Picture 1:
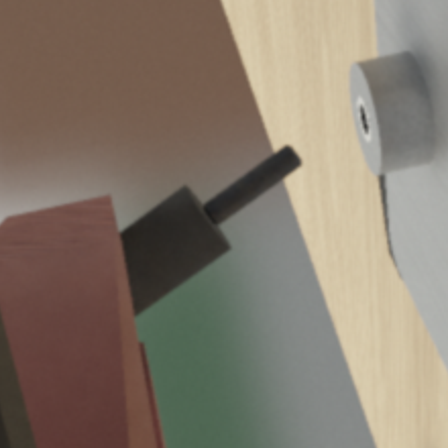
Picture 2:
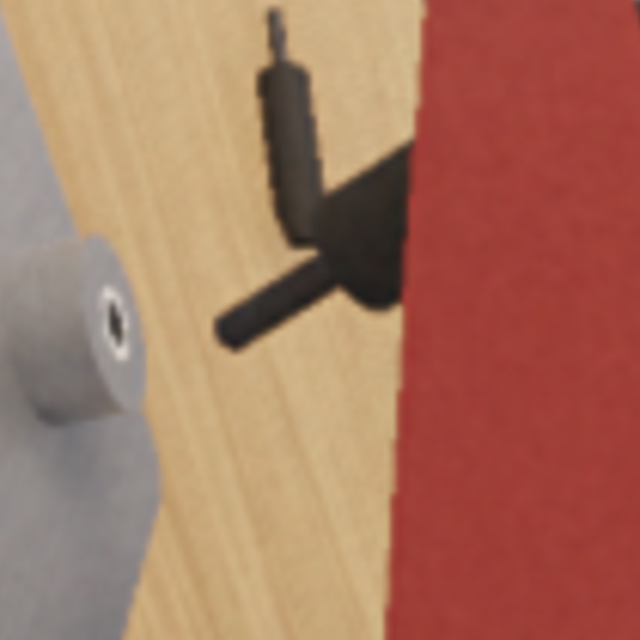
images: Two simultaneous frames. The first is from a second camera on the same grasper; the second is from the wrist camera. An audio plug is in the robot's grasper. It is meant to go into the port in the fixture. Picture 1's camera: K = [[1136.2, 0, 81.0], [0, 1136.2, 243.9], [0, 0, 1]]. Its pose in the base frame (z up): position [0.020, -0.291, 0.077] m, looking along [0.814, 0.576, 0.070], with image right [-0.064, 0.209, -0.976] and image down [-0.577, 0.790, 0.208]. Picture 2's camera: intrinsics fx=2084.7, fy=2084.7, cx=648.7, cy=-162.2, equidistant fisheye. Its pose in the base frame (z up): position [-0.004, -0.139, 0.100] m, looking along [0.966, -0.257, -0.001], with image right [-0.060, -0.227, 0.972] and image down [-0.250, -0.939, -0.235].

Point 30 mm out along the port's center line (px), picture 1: [142, 167]
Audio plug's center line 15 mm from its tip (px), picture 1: [202, 221]
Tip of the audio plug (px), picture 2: [223, 337]
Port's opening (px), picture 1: [364, 119]
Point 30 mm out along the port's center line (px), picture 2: [460, 248]
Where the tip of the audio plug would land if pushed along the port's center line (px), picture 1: [375, 136]
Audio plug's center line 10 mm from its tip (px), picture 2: [315, 279]
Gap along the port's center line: 10.2 mm
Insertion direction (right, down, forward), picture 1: [0.98, -0.21, -0.07]

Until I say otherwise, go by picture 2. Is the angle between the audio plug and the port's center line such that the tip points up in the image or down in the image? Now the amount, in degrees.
17° down

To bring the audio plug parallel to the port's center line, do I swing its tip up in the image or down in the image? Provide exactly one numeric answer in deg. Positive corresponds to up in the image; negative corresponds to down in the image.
17
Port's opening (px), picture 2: [114, 323]

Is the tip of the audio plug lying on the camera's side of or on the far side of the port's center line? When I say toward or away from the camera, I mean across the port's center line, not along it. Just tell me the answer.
Camera's side

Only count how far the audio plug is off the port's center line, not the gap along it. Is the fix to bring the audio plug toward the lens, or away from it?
Away from the lens, 4.7 mm.
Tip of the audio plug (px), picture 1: [297, 153]

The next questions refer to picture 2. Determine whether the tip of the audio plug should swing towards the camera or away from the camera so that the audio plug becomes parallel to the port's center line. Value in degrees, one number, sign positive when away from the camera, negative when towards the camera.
-18
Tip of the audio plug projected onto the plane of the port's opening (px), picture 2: [105, 360]
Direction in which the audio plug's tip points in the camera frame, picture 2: [-0.80, 0.55, 0.24]

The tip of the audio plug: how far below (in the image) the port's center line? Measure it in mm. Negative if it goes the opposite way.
2.9

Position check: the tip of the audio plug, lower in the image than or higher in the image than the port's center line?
Lower
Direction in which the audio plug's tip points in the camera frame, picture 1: [0.79, -0.58, -0.18]

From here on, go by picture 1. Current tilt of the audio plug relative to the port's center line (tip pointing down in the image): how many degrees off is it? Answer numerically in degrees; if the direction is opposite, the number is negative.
-24

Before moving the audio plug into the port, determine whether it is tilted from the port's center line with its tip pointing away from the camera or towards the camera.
Towards
